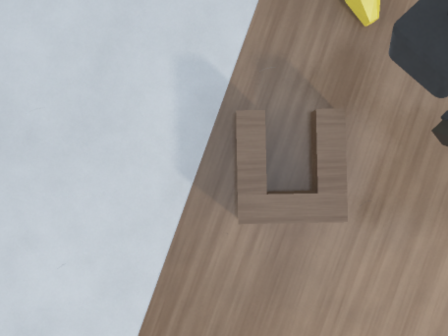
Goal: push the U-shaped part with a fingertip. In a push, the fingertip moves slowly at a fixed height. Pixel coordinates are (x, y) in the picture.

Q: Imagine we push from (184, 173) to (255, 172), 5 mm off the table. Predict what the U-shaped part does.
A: It slides along with almost no turn.
